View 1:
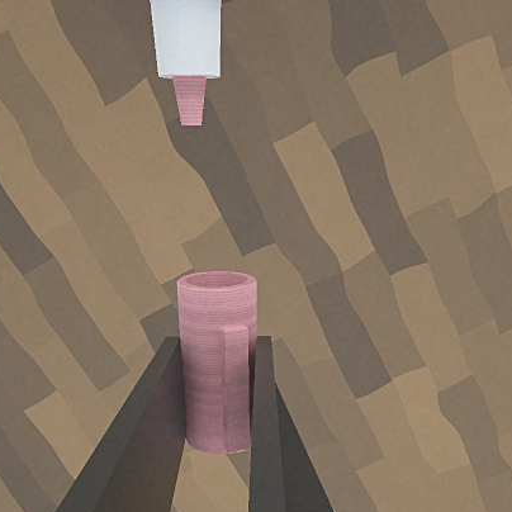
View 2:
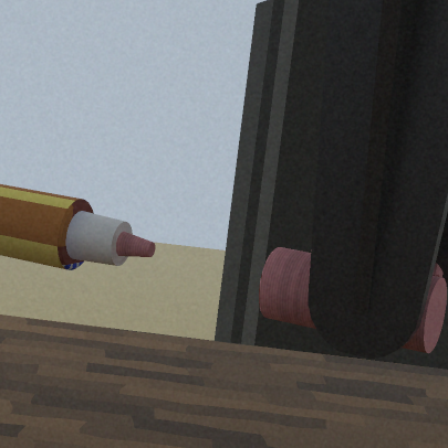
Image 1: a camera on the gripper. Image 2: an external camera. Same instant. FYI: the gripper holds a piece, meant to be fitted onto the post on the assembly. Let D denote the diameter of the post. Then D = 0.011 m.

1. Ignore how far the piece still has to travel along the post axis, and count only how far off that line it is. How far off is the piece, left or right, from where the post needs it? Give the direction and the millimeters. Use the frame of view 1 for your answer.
3.4 mm right
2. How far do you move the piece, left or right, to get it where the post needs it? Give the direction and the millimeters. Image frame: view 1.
3.4 mm left
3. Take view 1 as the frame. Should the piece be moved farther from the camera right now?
No
